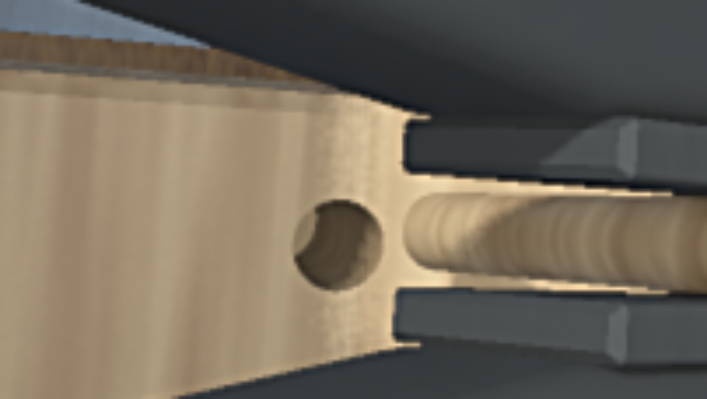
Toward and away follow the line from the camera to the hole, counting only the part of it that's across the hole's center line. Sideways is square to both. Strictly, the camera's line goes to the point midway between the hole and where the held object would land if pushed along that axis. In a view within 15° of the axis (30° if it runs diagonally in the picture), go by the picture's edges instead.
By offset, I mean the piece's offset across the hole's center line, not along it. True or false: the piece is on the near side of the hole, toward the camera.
False
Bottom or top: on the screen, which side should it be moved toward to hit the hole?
bottom
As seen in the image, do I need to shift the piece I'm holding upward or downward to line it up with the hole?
downward
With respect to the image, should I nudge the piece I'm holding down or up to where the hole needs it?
down
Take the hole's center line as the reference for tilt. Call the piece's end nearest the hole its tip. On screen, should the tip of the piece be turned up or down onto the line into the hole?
up
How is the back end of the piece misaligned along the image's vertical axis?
Tilted up
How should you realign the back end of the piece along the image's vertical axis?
Tilt it down
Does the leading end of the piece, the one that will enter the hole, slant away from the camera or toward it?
toward
